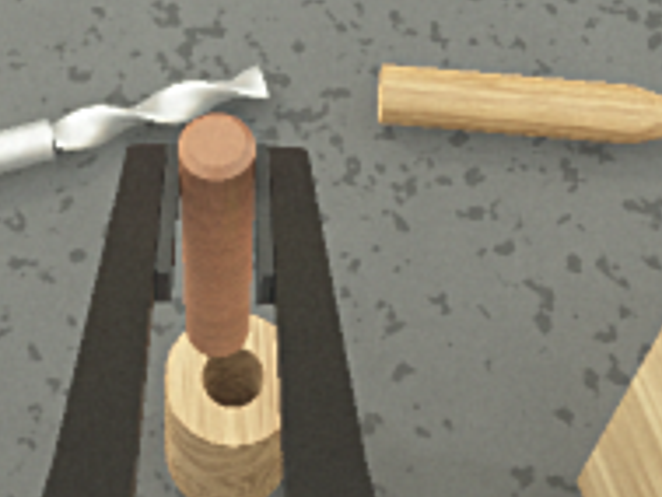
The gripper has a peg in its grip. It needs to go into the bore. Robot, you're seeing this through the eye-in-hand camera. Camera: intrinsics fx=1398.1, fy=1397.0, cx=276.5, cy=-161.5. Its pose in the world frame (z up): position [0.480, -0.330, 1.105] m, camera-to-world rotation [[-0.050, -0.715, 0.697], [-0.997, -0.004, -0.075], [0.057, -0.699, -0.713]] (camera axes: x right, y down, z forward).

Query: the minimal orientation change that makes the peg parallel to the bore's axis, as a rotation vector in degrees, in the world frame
[2, -1, 0]
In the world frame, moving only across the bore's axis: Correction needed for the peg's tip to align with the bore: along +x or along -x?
-x
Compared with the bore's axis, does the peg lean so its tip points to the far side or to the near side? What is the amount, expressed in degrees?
Near side, 1°
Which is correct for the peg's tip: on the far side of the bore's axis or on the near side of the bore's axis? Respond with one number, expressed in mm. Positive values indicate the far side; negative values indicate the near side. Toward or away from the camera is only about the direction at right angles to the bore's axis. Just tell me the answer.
+1
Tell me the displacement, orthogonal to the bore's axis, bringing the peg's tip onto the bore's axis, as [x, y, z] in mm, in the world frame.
[-1.3, -2.7, 0.0]
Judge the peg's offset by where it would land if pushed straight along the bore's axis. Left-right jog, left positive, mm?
-3 mm
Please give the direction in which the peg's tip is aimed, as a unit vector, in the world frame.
[-0.01, -0.03, -1.00]
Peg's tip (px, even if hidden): [217, 330]
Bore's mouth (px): [233, 376]
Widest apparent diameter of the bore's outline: 63 px
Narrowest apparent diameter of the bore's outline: 62 px
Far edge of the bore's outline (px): [235, 346]
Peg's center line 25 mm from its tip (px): [217, 245]
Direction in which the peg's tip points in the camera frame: [-0.03, 0.71, 0.71]
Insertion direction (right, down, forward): [-0.06, 0.70, 0.71]
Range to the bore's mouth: 23.1 cm
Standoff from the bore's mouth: 13 mm
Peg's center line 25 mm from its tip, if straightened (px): [222, 247]
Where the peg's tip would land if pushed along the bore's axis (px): [215, 369]
